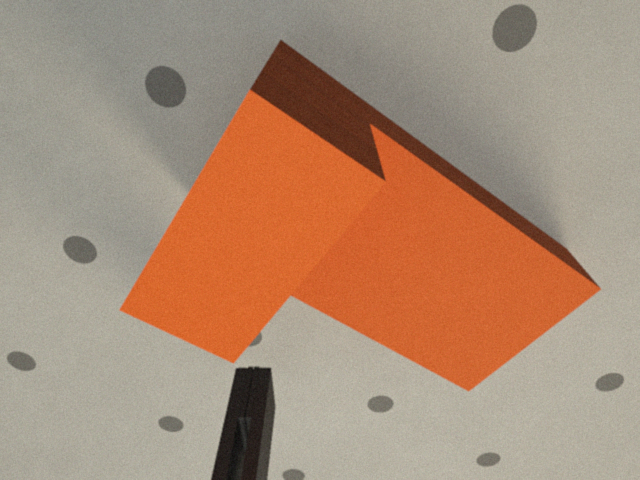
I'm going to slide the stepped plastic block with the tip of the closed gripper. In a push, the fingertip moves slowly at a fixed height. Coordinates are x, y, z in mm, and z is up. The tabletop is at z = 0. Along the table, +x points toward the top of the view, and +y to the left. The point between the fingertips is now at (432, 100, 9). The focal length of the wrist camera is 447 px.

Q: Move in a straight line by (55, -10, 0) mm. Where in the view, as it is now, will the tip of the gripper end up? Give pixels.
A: (287, 198)

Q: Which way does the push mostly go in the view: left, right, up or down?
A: up

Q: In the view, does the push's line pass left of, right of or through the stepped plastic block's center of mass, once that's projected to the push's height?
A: Left of it

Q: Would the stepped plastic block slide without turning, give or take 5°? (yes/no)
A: no

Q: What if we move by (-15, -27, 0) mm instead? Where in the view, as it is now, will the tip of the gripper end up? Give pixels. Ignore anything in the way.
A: (356, 422)

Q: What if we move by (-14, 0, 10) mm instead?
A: (255, 451)
